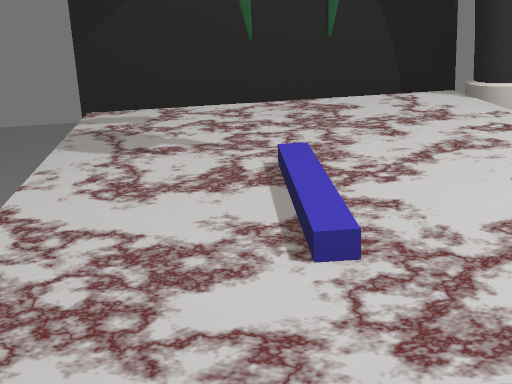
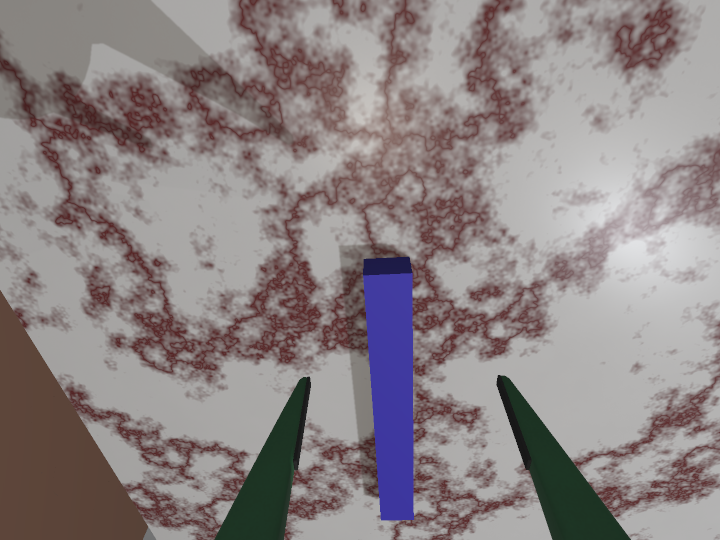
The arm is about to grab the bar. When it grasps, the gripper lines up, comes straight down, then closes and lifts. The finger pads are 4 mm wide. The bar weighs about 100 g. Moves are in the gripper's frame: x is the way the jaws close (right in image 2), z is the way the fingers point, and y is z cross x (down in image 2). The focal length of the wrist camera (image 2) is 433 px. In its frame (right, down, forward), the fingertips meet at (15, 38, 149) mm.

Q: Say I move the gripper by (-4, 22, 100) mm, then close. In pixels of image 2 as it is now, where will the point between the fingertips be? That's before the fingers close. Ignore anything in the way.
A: (383, 281)

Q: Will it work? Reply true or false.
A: true
